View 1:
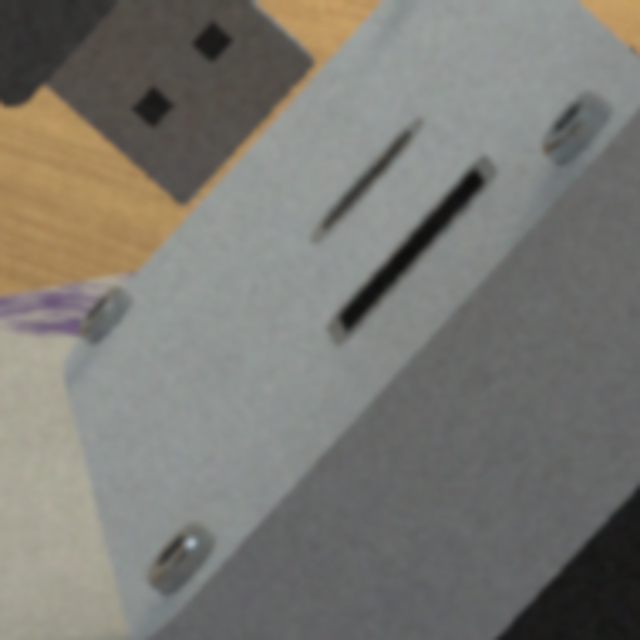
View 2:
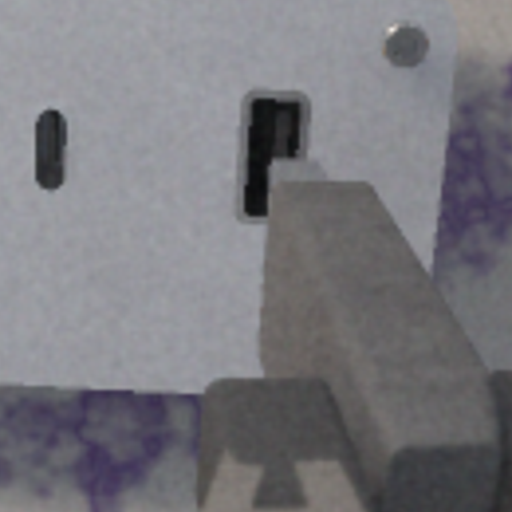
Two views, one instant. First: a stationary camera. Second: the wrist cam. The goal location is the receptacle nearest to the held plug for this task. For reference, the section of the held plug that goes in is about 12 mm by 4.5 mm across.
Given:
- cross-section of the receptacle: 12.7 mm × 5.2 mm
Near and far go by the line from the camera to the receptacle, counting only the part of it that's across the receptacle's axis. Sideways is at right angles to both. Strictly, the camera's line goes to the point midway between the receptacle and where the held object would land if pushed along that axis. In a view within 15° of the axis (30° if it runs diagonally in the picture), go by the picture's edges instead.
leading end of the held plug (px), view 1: x=245, y=127
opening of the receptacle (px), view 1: x=411, y=250
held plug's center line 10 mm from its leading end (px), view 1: x=124, y=19
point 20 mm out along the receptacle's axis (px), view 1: x=171, y=34
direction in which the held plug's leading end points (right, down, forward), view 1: [0.70, 0.59, 0.40]
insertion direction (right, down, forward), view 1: [0.72, 0.61, 0.32]
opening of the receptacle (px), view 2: x=272, y=158
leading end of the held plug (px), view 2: x=289, y=218
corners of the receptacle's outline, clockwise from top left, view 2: x=250, y=98, x=302, y=100, x=292, y=217, x=242, y=215
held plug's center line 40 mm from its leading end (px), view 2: x=389, y=439
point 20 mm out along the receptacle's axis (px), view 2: x=288, y=235
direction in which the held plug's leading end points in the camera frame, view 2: [0.02, -0.23, 0.97]
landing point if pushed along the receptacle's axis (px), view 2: x=279, y=169
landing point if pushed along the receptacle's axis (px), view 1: x=400, y=267

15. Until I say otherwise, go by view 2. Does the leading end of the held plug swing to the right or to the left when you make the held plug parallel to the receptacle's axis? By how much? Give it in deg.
right, 5°

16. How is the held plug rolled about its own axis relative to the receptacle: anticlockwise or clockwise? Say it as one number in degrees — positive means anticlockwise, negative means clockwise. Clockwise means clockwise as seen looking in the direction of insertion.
0

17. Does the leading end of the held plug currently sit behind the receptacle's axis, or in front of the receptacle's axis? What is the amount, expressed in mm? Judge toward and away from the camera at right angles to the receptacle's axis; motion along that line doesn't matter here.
behind, 1.4 mm
